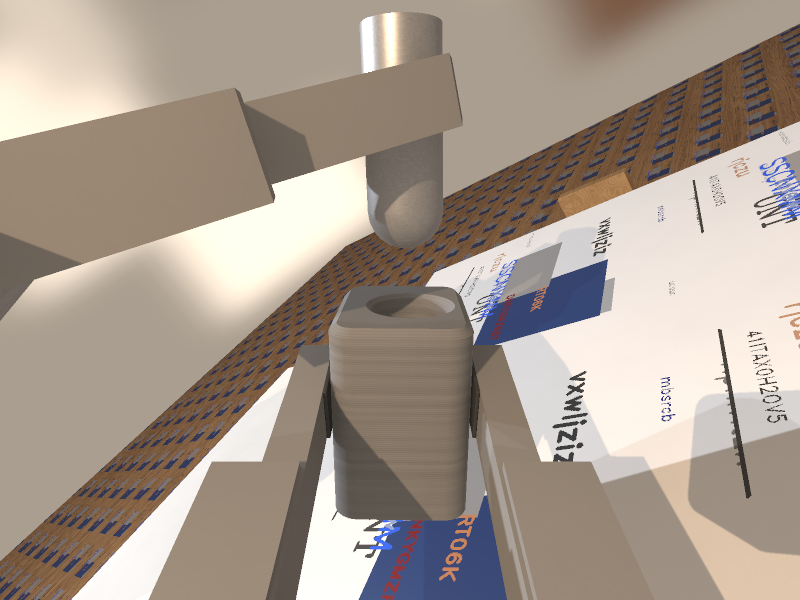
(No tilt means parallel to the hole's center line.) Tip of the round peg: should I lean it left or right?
Left.
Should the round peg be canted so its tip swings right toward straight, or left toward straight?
Left
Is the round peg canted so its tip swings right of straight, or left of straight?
Right
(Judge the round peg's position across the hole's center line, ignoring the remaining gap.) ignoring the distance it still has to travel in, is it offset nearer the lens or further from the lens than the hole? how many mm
nearer the lens, 2.4 mm
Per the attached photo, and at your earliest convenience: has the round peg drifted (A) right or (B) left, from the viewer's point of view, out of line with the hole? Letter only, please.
B
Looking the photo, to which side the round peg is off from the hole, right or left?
Left
